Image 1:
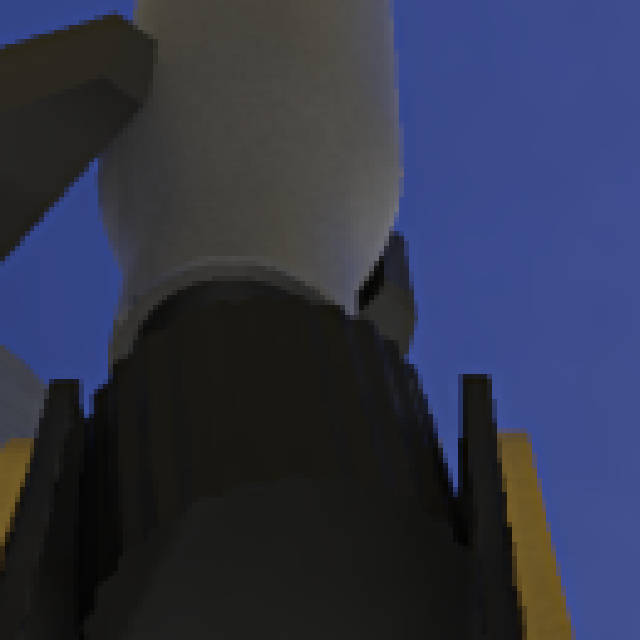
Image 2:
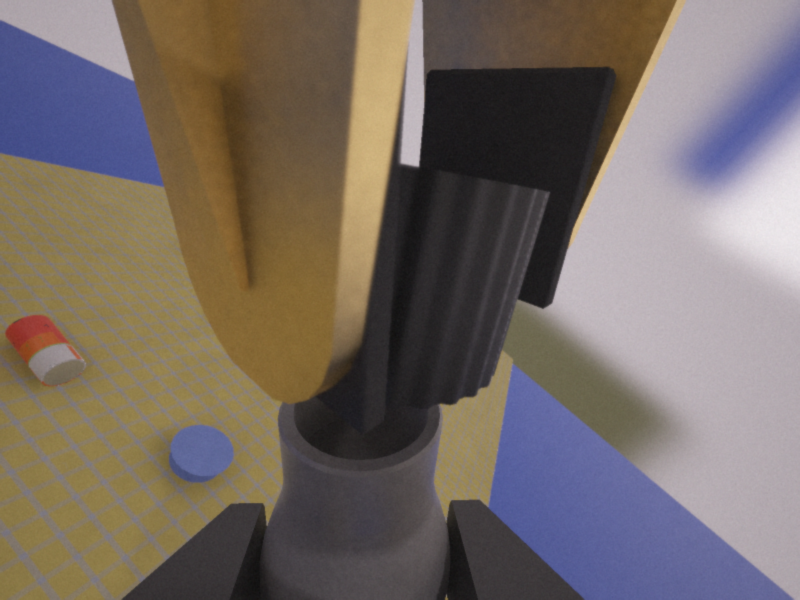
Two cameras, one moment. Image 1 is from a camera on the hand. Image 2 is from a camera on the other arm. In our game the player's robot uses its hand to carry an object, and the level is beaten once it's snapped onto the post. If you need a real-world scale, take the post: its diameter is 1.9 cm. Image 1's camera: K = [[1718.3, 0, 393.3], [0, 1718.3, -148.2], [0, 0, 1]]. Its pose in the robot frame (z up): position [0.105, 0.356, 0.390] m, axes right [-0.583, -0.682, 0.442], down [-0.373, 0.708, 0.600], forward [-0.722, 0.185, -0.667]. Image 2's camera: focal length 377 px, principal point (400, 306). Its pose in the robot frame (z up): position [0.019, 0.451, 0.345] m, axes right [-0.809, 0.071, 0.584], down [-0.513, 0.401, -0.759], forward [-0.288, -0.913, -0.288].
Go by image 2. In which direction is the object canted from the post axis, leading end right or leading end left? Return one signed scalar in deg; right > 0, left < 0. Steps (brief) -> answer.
Leading end at (381, 338)
10 mm back along its center line: (396, 249)
If it were straight, that would be at (385, 250)
The difference has a component of 11.1 px right
At about 10.04 px/mm, that's 11.1 / 10.04 = 1.1 mm
Its back end leans asin(1.1 / 10) = 6° that way, so its leading end points left
Answer: -6

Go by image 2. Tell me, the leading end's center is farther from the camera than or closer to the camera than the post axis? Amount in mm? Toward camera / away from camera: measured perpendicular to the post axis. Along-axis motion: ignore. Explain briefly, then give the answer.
Image 2: leading end at (381, 338), post at (362, 406)
Image 1: leading end at (256, 444), post at (233, 364)
Let g be the gap along the axis, d the offset away from image 2's camera, and s the offset to the right in image 2
s ≈ 1.8 mm
In image 2 it looks 7.3 mm out along the axis: 0.75 g + 0.66 d - 0.02 s = 7.3
In image 1 it looks 5.3 mm out along the axis: 0.6 g - 0.63 d + 0.5 s = 5.3
Solving: g = 8.7 mm, d = 1.3 mm
Answer: Farther, 1.3 mm

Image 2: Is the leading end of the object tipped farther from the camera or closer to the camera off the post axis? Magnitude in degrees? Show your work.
If it were straight, the object would be seen about 59° from end-on
It's seen about 65° from end-on
Its back end leans 65 - 59 = 6° farther from the camera, so its leading end points closer to the camera
Answer: Closer, 6°
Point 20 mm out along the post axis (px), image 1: (215, 558)
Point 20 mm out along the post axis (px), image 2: (367, 240)
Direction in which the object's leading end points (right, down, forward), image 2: [-0.18, 0.92, 0.35]
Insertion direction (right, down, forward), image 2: [-0.07, 0.89, 0.44]
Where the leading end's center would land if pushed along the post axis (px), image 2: (377, 399)
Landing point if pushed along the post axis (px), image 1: (261, 368)

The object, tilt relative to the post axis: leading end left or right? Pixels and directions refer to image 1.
Left

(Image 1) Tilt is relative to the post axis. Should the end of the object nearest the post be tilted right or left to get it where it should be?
right
